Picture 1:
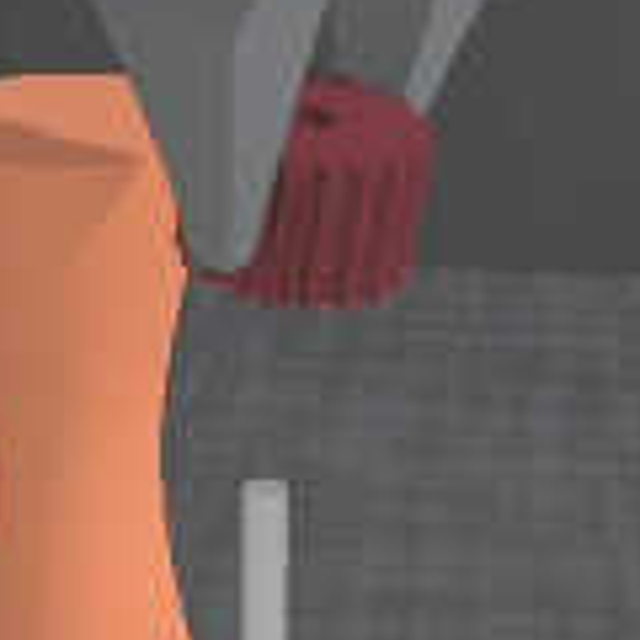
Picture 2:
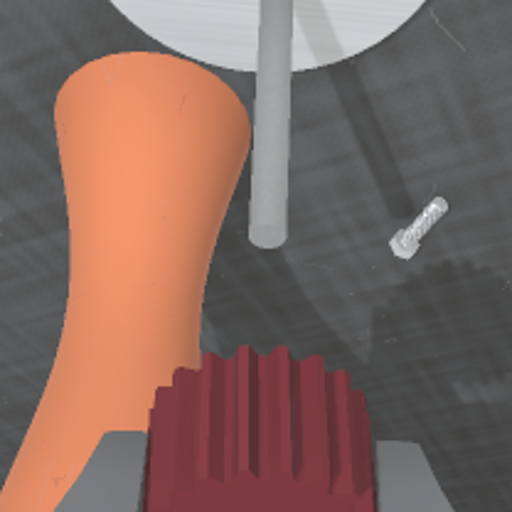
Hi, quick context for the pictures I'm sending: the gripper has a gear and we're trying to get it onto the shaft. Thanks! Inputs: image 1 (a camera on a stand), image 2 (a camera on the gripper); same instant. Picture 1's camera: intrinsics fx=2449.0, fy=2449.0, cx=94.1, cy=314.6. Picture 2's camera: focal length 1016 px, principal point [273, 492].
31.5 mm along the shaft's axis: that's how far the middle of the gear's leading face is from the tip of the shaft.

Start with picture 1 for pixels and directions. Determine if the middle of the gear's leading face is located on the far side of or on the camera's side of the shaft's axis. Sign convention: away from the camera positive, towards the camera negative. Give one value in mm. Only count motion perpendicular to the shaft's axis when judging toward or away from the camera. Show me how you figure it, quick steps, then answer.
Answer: Picture 1: leading end at [290, 254], shaft at [265, 487]
Picture 2: leading end at [259, 419], shaft at [267, 236]
Let g be the gap along the axis, d the offset away from picture 1's camera, and s the offset to the right in picture 1
s ≈ 2.9 mm
In picture 1 it looks 27.7 mm out along the axis: 0.9 g + 0.43 d = 27.7
In picture 2 it looks -0.1 mm across the axis (right is positive): -0.85 d - 0.53 s = -0.1
Solving: g = 31.6 mm, d = -1.7 mm
So: -1.7
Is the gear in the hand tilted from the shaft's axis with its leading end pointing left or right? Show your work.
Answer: Leading end at [290, 254]
10 mm back along its center line: [302, 178]
If it were straight, that would be at [291, 173]
The difference has a component of 10.8 px right
At about 8.59 px/mm, that's 10.8 / 8.59 = 1.3 mm
Its tail end leans asin(1.3 / 10) = 7° that way, so its leading end points left
So: Left
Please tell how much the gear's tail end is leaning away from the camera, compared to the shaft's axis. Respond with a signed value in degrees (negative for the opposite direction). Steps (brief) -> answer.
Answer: Leading end at [290, 254]
10 mm back along its center line: [302, 178]
If it were straight, that would be at [291, 173]
The difference has a component of 3.3 px towards the camera
At about 2.69 px/mm, that's 3.3 / 2.69 = 1.2 mm
Its tail end leans asin(1.2 / 10) = 7° that way, so its leading end points away from the camera
So: -7
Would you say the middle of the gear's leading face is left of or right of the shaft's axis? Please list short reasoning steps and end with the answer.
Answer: Leading end at [290, 254], shaft at [265, 487]
Gap along the axis ≈ 31.5 mm
Pushed straight on, it lands at [289, 494]
Its miss has a component of 23.6 px right
Scale that way ≈ 8.11 px/mm
Offset = 23.6 / 8.11 = 2.9 mm
So: Right
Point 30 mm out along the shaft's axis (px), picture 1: [266, 261]
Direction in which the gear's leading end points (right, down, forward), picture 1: [-0.09, 0.87, 0.49]
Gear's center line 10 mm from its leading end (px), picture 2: [260, 483]
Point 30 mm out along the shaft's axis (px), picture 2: [260, 421]
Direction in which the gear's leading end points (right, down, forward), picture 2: [-0.01, -0.83, 0.56]
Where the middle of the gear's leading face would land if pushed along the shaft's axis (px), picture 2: [267, 221]
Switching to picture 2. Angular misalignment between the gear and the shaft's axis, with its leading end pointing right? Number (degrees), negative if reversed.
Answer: -2
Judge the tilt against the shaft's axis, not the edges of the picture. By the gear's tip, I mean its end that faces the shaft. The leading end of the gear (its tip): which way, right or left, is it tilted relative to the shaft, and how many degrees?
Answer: Left, 2°
